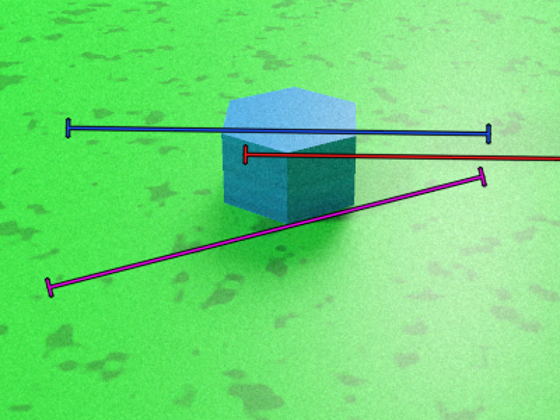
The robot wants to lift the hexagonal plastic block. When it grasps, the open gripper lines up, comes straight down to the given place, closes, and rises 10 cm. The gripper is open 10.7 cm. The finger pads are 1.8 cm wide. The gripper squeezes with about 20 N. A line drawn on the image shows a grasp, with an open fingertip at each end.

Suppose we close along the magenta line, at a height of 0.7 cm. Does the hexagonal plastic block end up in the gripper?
No
